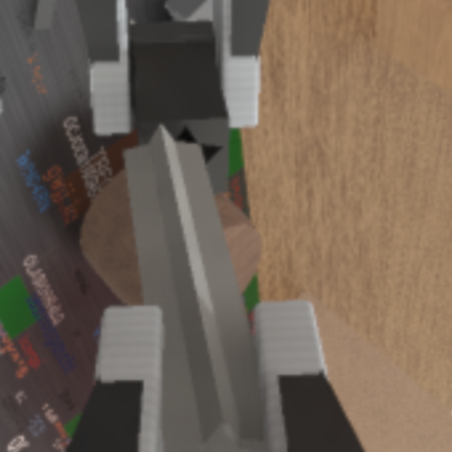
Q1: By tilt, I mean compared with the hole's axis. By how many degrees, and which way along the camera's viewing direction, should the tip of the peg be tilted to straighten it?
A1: 2° toward the camera
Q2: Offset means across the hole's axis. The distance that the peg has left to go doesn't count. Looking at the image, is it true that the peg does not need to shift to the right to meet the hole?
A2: No
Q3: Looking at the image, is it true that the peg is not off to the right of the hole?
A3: Yes
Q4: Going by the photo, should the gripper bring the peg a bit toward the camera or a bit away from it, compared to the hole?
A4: A bit away from the camera, 4.4 mm.
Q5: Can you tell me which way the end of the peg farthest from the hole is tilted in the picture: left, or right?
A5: Right
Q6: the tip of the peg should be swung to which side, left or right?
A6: right
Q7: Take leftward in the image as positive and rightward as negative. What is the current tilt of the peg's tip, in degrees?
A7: 2°
